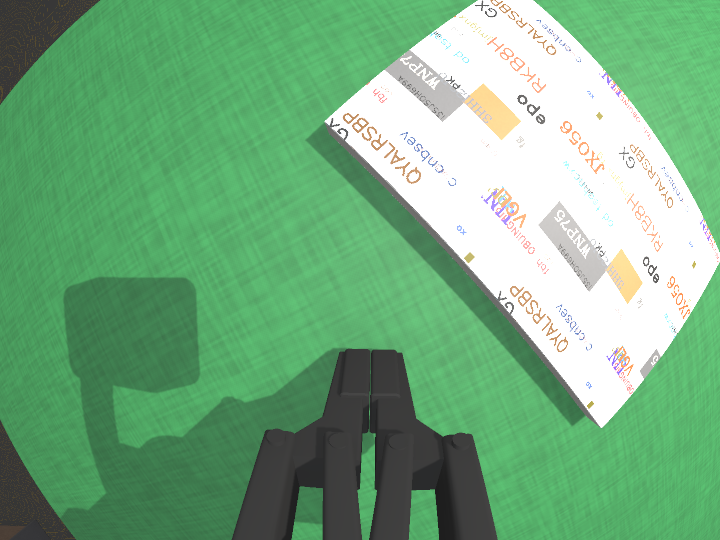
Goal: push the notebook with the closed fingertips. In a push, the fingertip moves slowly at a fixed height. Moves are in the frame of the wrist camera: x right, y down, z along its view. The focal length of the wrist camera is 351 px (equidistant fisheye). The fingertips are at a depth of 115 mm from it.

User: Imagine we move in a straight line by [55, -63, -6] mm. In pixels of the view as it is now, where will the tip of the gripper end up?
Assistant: [529, 185]

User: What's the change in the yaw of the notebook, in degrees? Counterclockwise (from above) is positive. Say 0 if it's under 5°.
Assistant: -14

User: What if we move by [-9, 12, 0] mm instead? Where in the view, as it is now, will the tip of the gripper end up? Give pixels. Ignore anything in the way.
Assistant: [344, 402]

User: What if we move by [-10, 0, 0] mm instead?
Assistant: [341, 368]

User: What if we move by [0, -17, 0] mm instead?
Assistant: [370, 319]
